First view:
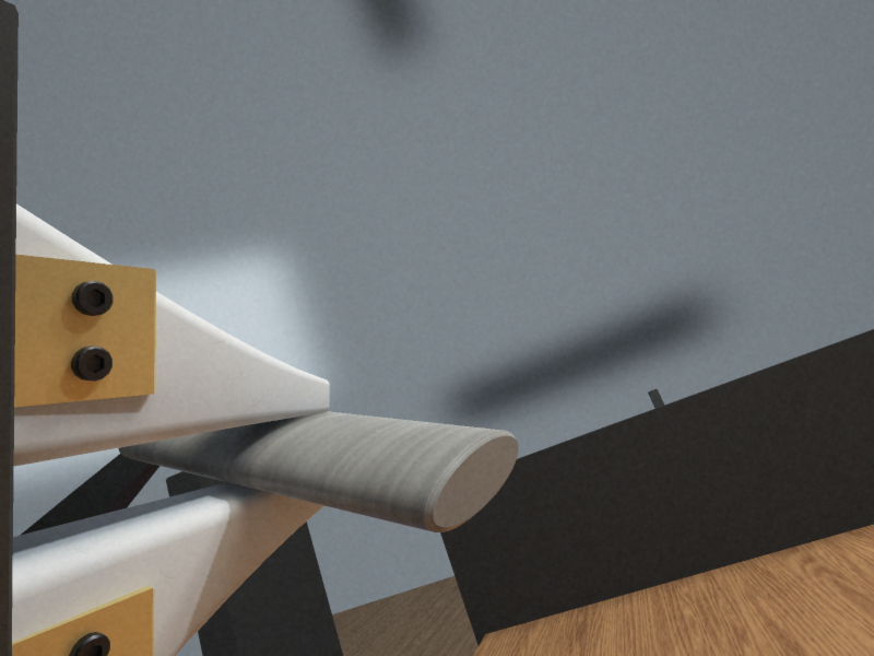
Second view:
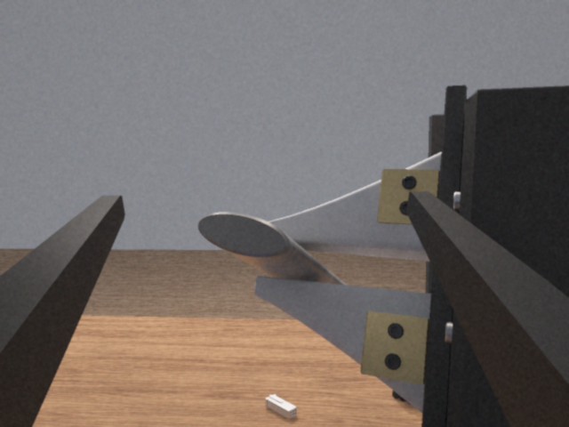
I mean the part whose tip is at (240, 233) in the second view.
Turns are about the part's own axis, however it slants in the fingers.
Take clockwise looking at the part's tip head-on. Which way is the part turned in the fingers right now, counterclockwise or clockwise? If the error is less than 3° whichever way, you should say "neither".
Clockwise

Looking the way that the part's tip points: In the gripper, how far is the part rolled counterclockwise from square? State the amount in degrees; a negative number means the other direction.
10
